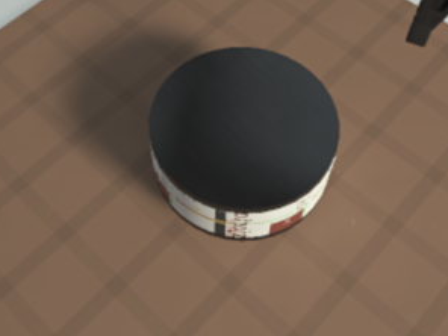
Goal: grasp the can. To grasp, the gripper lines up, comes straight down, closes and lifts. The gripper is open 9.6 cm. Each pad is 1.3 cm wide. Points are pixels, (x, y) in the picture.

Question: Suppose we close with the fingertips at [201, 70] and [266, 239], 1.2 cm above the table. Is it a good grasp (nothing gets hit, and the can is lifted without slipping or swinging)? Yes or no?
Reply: Yes
